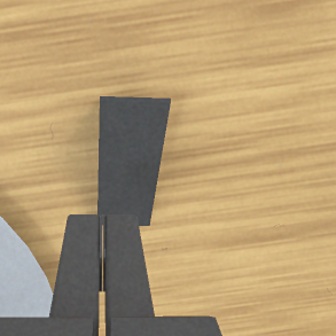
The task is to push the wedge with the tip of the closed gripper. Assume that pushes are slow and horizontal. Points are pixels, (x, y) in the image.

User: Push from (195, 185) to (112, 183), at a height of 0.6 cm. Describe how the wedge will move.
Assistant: It slides, and turns clockwise by about 50° (seen from above).
